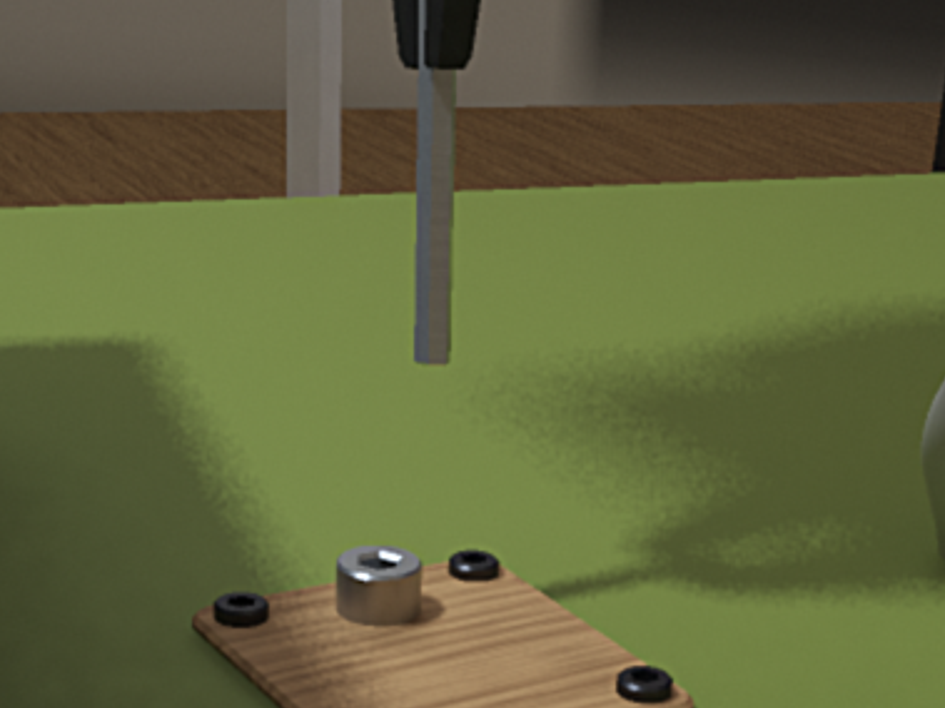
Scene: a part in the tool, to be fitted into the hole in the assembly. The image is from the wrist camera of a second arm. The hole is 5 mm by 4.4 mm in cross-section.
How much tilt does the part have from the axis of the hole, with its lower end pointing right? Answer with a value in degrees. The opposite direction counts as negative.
1

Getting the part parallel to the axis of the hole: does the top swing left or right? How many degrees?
1° right

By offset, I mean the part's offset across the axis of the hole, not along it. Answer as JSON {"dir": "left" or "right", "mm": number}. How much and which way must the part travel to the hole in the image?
{"dir": "left", "mm": 5.9}

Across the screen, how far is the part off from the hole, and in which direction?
5.9 mm to the right

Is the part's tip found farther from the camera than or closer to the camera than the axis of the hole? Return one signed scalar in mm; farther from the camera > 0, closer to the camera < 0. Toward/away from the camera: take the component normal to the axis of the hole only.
8.5

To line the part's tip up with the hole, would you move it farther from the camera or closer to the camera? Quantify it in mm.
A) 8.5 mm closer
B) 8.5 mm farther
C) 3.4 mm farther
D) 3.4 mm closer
A

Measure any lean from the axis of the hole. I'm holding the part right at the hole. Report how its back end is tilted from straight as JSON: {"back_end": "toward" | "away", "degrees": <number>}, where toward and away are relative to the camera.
{"back_end": "away", "degrees": 11}

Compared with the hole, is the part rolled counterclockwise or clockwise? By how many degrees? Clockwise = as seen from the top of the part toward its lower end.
Can't tell exactly from this view: probably between 17° clockwise and 14° counterclockwise. A closer look or another angle would help.

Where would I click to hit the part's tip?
(432, 363)

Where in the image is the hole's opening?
(379, 560)

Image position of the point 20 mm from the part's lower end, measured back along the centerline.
(435, 199)

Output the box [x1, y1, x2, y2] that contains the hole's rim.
[361, 553, 397, 567]

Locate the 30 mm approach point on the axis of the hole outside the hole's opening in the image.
(384, 329)

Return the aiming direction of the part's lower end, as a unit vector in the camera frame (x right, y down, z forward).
[-0.06, 0.96, 0.27]

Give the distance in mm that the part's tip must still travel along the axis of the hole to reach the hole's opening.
23.4 mm

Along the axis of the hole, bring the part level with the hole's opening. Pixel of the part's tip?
(426, 536)
